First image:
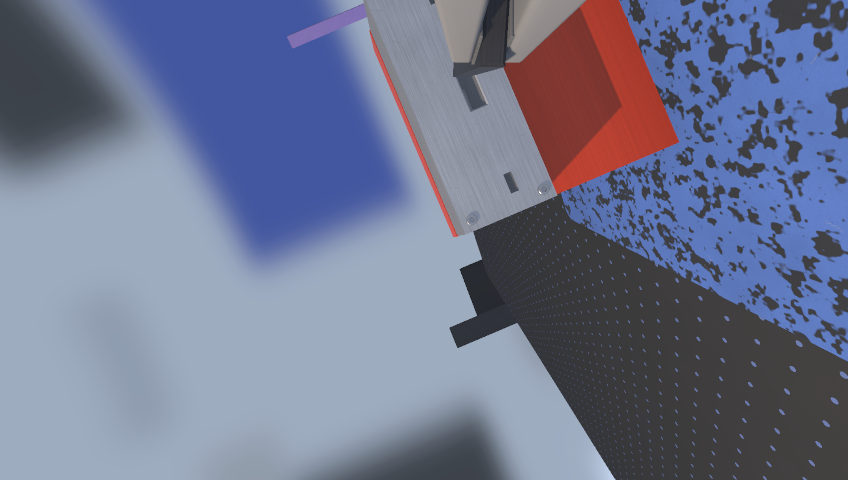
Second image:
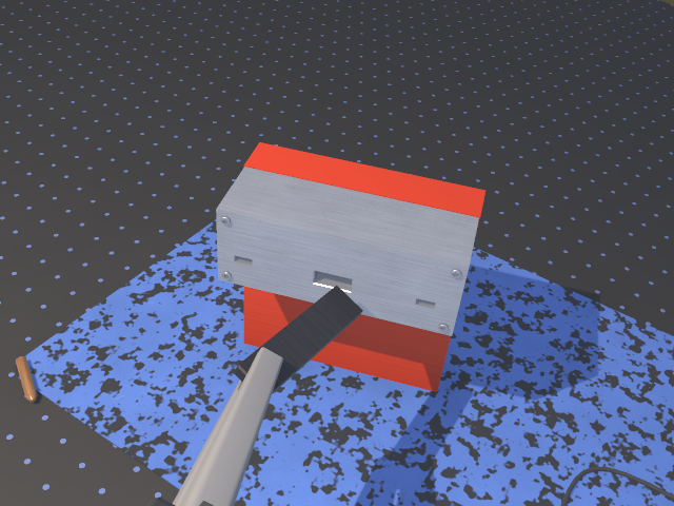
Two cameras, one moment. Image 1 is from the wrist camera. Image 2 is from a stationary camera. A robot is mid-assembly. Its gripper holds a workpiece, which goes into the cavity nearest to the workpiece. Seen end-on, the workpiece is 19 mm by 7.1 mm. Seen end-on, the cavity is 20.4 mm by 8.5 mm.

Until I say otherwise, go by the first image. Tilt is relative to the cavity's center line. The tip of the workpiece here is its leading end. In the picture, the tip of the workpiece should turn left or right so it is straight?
right
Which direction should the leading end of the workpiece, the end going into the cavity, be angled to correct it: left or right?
right
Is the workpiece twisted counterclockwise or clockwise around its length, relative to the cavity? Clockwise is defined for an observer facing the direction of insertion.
Clockwise
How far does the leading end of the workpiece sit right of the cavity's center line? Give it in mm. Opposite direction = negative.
-9
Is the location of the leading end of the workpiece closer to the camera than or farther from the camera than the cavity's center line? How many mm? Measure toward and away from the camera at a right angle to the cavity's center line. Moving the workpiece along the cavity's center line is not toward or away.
8 mm farther
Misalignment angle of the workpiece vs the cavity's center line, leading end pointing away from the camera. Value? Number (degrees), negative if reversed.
+19
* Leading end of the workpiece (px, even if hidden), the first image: (461, 54)
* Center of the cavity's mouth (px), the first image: (471, 88)
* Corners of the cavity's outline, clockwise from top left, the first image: (455, 72), (470, 65), (487, 103), (471, 110)
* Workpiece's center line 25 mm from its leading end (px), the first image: (468, 49)
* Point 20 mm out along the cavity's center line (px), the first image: (476, 71)
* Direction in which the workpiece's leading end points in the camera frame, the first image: [-0.02, -0.34, 0.94]
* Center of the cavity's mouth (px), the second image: (332, 281)
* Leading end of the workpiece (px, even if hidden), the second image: (347, 300)
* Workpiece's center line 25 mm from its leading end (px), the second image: (320, 323)
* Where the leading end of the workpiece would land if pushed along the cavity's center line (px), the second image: (354, 284)
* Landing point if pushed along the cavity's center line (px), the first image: (458, 67)
